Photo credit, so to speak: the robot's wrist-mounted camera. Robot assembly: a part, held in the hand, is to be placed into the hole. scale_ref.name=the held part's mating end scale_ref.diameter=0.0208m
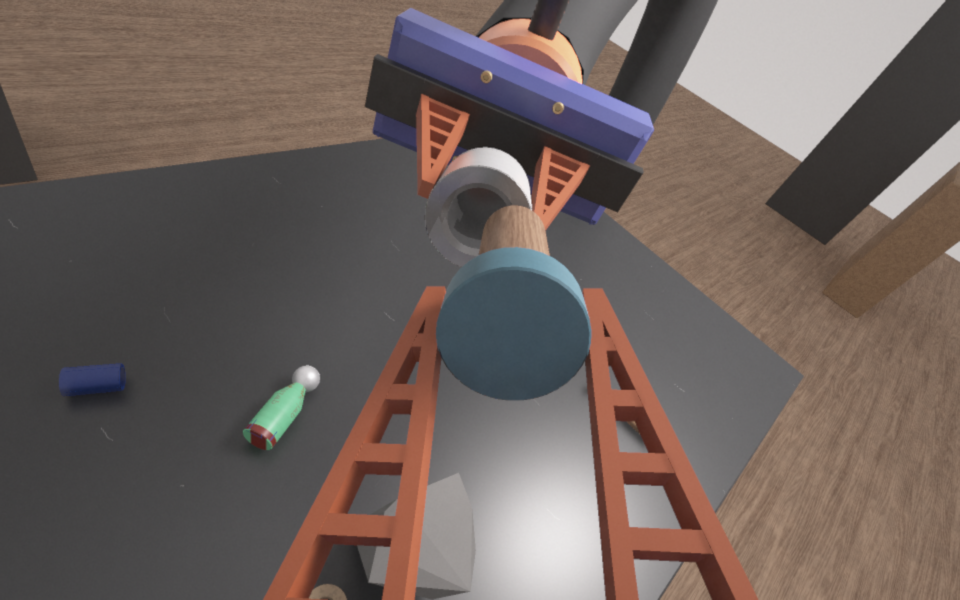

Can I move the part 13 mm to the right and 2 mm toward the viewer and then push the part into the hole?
No. That move goes the wrong way. Move the part 13 mm to the left and 2 mm toward the viewer. Then slide it straight in.
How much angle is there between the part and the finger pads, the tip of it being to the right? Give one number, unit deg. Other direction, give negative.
0
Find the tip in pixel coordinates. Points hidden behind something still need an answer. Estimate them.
(514, 235)
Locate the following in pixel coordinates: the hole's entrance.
(478, 220)
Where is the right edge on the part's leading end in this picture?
(541, 238)
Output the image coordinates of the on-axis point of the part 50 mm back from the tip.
(513, 301)
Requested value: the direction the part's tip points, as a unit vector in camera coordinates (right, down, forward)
[0.07, -0.44, 0.89]
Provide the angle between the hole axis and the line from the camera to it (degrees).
17°
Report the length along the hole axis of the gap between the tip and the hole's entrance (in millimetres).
3 mm
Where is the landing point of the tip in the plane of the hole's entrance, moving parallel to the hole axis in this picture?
(514, 232)
